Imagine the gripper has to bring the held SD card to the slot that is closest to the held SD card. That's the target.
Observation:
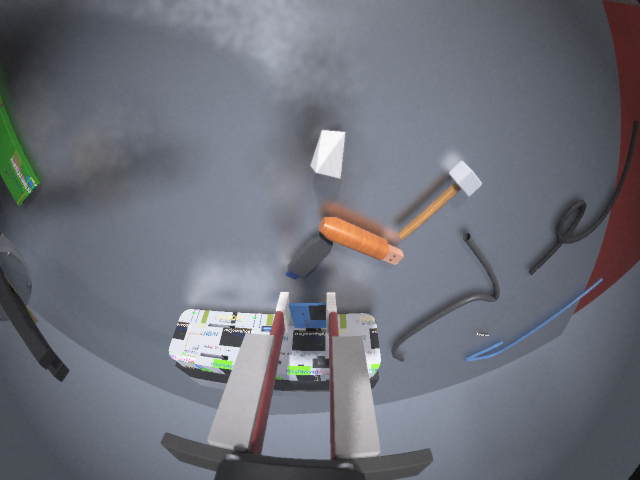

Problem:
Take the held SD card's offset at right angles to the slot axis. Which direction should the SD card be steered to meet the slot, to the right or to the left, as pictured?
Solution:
It should be steered to the right.
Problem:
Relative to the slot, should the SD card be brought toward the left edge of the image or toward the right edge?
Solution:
It should be brought toward the right edge.
